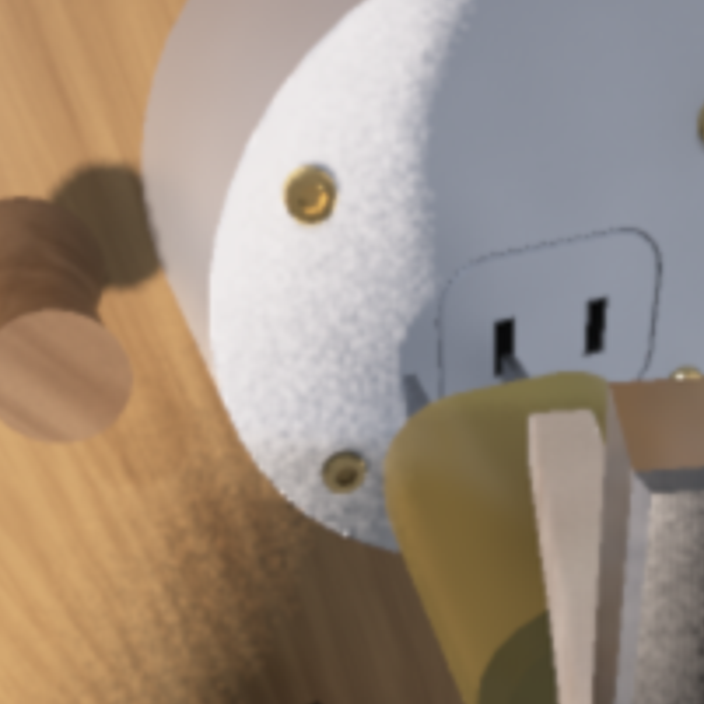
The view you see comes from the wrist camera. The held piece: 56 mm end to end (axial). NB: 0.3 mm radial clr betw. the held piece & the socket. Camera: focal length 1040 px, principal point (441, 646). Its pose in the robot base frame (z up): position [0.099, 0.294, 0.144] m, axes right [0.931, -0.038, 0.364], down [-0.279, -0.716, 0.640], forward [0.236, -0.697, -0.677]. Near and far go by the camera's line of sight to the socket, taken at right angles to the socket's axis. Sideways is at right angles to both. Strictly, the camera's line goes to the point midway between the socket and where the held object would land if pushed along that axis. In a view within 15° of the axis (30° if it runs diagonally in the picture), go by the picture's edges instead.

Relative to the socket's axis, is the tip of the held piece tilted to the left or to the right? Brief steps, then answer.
Tip at (459, 385)
20 mm back along its center line: (510, 471)
If it were straight, that would be at (525, 469)
The difference has a component of 12.7 px to the left
At about 9.03 px/mm, that's 12.7 / 9.03 = 1.4 mm
Its tail end leans asin(1.4 / 20) = 4° that way, so its tip points to the right
Final answer: right
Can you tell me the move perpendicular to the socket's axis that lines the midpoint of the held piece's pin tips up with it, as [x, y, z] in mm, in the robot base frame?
[12.9, 3.3, 0.0]
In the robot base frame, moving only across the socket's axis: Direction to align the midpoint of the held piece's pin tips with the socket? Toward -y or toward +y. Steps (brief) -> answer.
Move to the right ≈ 12.4 mm, along [0.81, 0.59, 0.00]
Move away from the viewer ≈ 5.0 mm, along [0.59, -0.81, 0.00]
y: 12.4 × 0.59 + 5.0 × -0.81 = 3.3 mm
Final answer: +y
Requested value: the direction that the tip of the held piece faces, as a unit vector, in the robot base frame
[0.09, -0.01, -1.00]
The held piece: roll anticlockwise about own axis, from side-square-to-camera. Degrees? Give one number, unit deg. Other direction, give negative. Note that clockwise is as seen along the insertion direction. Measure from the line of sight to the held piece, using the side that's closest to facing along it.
-24
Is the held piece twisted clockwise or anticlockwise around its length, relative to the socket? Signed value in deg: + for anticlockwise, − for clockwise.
1
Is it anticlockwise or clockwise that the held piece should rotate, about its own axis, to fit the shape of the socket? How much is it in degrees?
clockwise, 1 degree
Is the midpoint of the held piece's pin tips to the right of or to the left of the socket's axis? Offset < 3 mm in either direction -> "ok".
left
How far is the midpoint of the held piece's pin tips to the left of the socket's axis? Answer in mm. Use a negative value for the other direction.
12.4
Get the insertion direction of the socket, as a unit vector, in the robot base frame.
[0.00, 0.00, -1.00]
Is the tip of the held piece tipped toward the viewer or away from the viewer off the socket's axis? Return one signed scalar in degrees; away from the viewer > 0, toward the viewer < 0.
4
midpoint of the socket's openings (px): (550, 337)
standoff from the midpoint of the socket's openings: 0.8 mm
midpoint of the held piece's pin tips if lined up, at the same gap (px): (553, 340)
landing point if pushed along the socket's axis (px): (456, 382)
